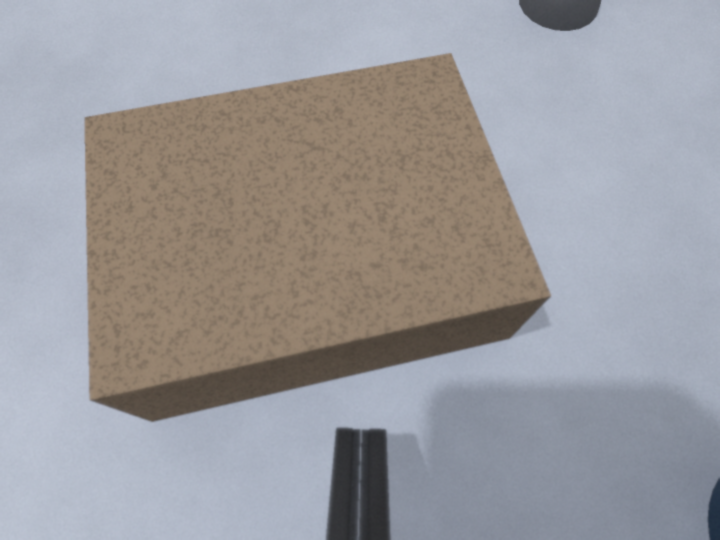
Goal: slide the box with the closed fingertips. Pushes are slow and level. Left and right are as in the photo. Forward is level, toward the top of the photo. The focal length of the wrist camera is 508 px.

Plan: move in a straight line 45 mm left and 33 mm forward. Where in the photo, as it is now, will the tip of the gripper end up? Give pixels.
[183, 307]

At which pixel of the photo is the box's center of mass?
[305, 232]

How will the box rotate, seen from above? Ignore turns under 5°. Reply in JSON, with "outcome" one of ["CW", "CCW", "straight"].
{"outcome": "CW"}

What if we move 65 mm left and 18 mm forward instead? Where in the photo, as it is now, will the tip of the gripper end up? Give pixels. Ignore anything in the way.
[89, 364]

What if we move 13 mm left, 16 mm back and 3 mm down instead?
[299, 521]

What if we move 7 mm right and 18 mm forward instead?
[388, 366]
